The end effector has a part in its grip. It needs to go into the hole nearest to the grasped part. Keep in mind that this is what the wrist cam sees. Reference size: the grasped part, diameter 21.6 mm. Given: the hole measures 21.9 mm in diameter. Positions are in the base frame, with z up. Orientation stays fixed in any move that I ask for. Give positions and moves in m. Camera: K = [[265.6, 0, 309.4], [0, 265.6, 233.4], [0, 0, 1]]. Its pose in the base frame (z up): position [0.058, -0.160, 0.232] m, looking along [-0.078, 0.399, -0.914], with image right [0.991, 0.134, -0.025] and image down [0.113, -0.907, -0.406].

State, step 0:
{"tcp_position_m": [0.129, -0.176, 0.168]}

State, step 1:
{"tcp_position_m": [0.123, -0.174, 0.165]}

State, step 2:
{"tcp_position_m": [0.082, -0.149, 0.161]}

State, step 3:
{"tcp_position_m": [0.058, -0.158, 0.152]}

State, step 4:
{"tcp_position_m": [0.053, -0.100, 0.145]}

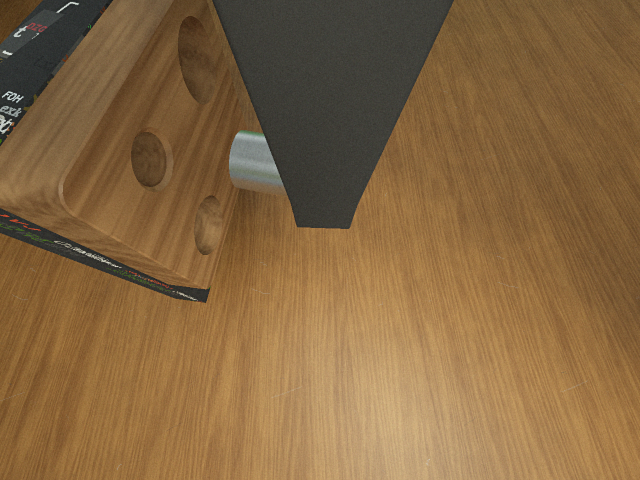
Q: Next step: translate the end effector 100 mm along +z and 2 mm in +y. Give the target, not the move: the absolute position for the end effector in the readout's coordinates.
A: [0.053, -0.098, 0.245]

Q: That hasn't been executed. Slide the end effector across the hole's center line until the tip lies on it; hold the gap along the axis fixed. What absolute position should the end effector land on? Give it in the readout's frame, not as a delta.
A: [0.053, -0.100, 0.139]
